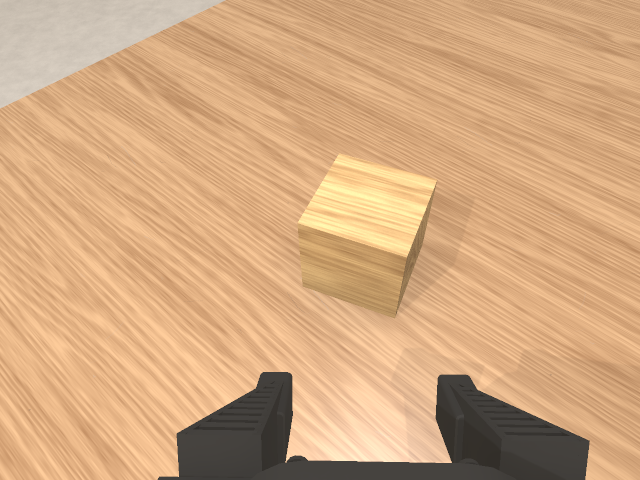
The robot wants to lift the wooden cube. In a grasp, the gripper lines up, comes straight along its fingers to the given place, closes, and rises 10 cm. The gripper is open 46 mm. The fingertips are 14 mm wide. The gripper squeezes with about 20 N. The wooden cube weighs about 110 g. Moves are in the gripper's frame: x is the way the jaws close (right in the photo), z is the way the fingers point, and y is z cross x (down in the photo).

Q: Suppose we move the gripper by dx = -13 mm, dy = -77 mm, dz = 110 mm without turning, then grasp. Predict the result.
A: The fingers miss it, and close on air.
